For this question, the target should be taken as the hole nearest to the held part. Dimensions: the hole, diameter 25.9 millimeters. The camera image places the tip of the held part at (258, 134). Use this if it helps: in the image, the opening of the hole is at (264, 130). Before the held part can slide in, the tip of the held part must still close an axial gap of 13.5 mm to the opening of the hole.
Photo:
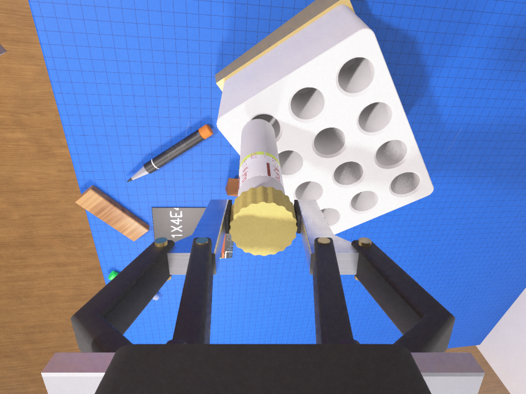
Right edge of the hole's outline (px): (280, 129)
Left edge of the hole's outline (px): (247, 130)
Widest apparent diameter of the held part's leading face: 30 px
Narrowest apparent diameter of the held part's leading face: 28 px
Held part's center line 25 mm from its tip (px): (258, 148)
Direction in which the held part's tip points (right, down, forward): [-0.03, -0.54, 0.84]
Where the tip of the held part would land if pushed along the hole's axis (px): (257, 125)
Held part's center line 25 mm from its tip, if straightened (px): (258, 152)
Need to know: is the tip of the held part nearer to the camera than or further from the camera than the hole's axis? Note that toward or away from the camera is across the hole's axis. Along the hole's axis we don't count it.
Nearer
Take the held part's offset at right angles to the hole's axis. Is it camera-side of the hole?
Yes.
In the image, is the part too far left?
Yes
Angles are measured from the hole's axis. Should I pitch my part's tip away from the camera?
No.
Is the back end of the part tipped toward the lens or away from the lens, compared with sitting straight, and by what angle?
Toward the lens, 8°
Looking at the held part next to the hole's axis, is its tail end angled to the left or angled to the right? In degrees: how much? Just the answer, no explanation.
1 degree right
